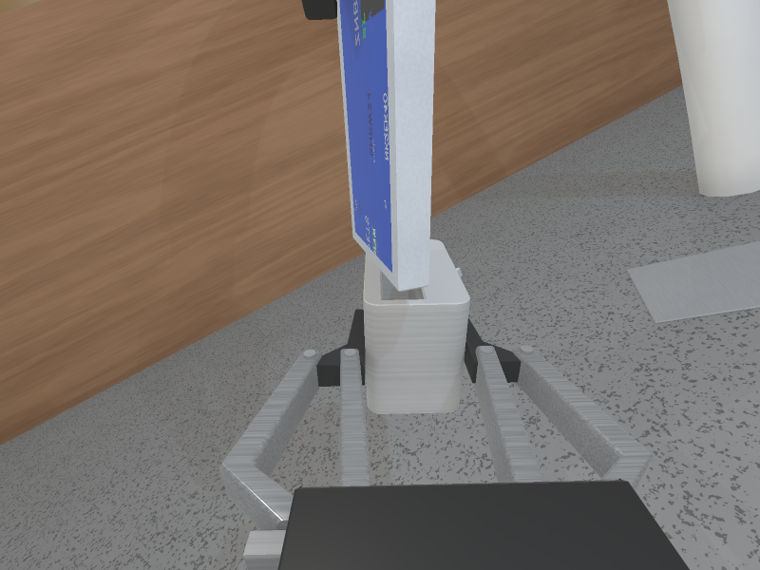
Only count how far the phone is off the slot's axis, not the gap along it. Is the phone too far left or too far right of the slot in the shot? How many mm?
Left, 6 mm

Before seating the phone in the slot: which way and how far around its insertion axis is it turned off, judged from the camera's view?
counterclockwise 17°

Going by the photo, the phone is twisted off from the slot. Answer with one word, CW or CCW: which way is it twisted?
CCW

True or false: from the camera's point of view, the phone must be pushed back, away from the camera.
True

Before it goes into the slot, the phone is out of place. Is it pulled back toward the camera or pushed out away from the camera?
Pulled back
